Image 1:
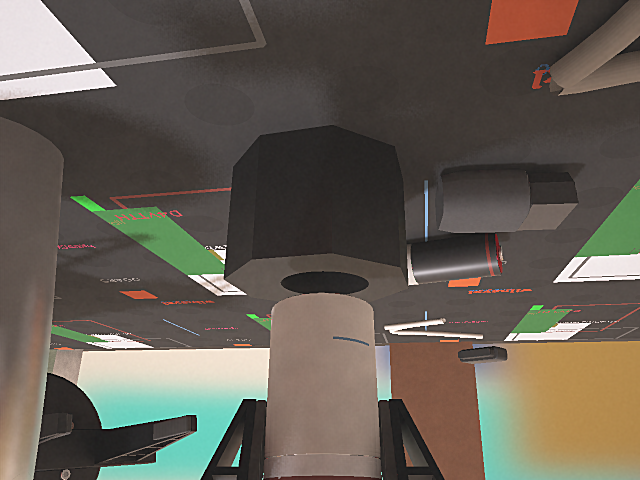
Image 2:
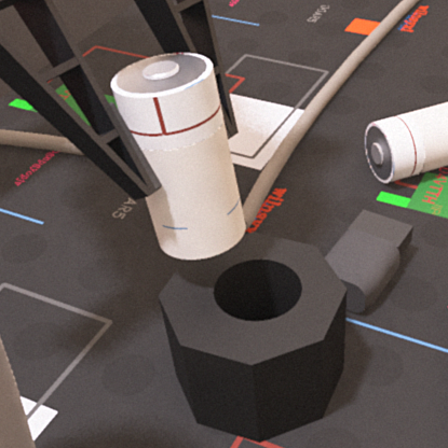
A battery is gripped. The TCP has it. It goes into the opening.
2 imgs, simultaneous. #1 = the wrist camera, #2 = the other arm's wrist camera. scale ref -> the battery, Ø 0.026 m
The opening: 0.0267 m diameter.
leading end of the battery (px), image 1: (322, 311)
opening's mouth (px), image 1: (324, 284)
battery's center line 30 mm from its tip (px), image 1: (322, 435)
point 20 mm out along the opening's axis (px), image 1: (324, 351)
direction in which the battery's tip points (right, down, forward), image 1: [0.00, -0.88, 0.48]
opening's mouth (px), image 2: (257, 289)
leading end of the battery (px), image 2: (202, 233)
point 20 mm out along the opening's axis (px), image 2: (253, 238)
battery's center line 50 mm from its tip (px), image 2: (161, 72)
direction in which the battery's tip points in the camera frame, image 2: [0.12, 0.75, 0.65]
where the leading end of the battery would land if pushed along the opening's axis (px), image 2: (207, 265)
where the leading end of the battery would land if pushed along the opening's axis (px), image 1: (323, 264)

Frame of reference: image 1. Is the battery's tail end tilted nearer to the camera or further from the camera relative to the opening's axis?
nearer

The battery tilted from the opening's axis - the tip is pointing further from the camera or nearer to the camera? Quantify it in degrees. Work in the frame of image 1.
further, 8°

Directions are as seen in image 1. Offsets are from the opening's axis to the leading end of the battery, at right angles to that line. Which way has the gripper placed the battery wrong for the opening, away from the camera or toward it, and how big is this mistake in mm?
Toward the camera, 19.4 mm.

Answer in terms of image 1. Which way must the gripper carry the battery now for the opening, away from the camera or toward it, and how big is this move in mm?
Away from the camera, 19.4 mm.

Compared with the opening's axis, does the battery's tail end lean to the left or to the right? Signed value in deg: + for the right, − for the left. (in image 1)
1

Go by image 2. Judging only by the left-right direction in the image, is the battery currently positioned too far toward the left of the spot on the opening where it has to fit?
Yes

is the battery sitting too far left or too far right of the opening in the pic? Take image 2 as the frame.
too far left
